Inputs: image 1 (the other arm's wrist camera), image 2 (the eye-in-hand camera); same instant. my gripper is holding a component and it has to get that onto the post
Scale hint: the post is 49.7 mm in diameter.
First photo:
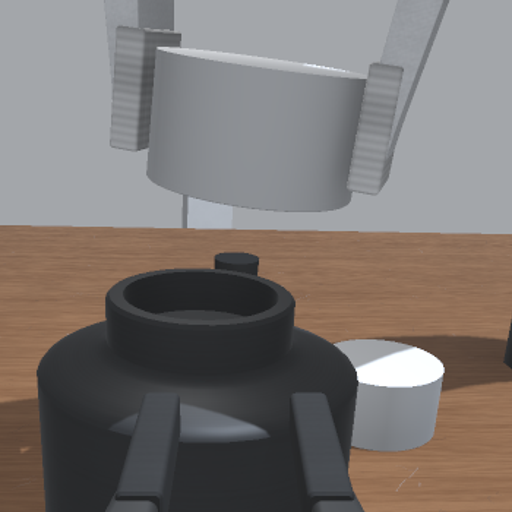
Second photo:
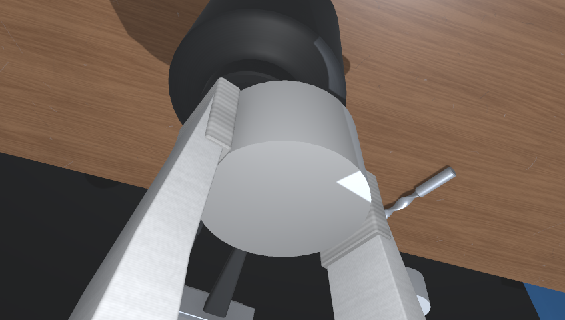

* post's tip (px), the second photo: [251, 123]
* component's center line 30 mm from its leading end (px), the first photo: [264, 66]

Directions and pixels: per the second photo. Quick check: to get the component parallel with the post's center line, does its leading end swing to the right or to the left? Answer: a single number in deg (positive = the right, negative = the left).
4

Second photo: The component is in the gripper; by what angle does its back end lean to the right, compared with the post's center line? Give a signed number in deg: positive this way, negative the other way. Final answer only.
4
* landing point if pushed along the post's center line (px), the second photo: [287, 107]

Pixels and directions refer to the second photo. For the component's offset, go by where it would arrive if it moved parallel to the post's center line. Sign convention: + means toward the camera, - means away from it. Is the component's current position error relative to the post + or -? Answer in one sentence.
The error is +.

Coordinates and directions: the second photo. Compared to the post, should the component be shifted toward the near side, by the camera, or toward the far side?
Toward the far side, 12 mm.
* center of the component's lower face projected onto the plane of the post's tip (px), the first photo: [244, 279]

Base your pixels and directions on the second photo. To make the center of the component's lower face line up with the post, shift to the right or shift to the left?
left

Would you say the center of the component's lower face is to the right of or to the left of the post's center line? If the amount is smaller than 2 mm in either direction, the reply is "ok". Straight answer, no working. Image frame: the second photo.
right
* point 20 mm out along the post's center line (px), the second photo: [244, 151]
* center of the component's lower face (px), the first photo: [248, 185]

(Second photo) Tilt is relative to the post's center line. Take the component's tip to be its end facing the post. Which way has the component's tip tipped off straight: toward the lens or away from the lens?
Toward the lens, by 2°.

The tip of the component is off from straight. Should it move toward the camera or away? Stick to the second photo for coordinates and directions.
away
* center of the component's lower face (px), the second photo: [283, 144]
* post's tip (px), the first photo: [201, 293]
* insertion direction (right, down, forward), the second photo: [0.07, -0.64, 0.77]
